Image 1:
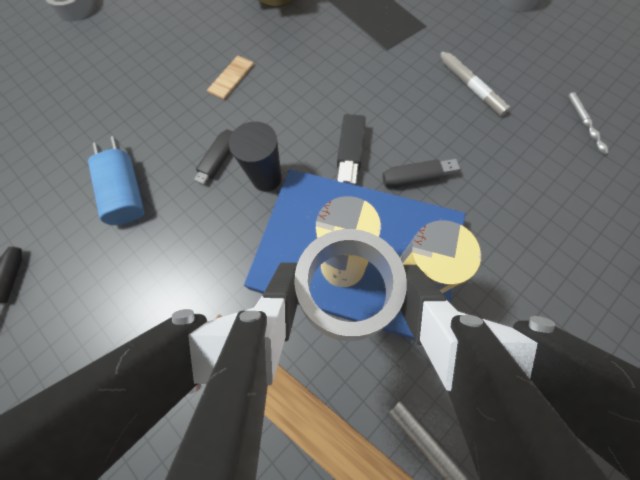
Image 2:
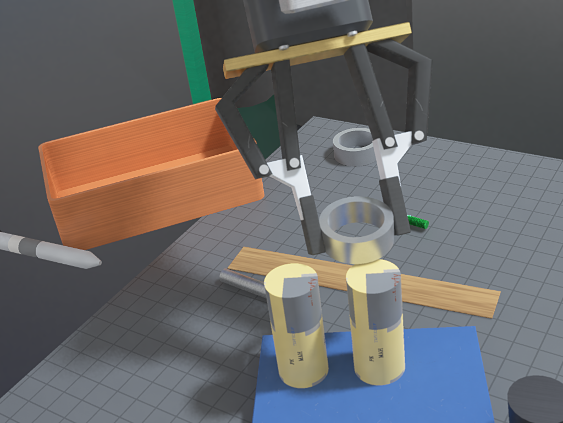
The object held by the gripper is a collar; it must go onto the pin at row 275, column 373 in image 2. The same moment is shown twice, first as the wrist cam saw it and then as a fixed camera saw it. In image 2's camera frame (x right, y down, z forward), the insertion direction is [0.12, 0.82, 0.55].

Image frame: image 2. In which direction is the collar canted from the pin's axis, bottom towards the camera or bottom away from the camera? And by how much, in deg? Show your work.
If it were straight, the collar would be seen about 54° from end-on
It's seen about 50° from end-on
Its back end leans 54 - 50 = 4° towards the camera, so its bottom points away from the camera
Final answer: Away, 4°

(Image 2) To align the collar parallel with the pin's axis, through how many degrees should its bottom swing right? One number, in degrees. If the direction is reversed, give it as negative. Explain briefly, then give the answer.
Bottom at [357, 240]
10 mm back along its center line: [356, 224]
If it were straight, that would be at [356, 223]
The difference has a component of 0.2 px right
At about 2.05 px/mm, that's 0.2 / 2.05 = 0.1 mm
Its back end leans asin(0.1 / 10) = 1° that way, so its bottom points left
Final answer: +1

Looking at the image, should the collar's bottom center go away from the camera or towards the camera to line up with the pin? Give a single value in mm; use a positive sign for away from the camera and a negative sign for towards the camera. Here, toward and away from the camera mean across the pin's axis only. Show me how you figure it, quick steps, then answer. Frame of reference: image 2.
Image 2: bottom at [357, 240], pin at [373, 275]
Image 1: bottom at [347, 289], pin at [348, 224]
Let g be the gap along the axis, d the offset away from image 2's camera, and s the offset to the right in image 2
s ≈ -6.3 mm
In image 2 it looks 18.2 mm out along the axis: 0.78 g + 0.63 d + 0.01 s = 18.2
In image 1 it looks -23.4 mm out along the axis: 0.4 g - 0.91 d + 0.12 s = -23.4
Solving: g = 2.4 mm, d = 26.0 mm
Final answer: -26.0
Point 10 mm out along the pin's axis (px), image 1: [349, 214]
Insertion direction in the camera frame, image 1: [0.03, 0.33, 0.94]
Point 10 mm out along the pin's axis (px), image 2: [372, 259]
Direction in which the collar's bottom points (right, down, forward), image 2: [0.11, 0.78, 0.61]
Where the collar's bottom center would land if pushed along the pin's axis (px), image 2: [357, 243]
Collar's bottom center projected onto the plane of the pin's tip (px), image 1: [347, 291]

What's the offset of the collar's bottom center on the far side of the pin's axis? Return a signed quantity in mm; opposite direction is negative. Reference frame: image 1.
-26.5

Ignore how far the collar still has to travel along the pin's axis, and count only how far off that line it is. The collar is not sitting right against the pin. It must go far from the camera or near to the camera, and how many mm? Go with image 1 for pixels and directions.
Far from the camera, by 26.5 mm.
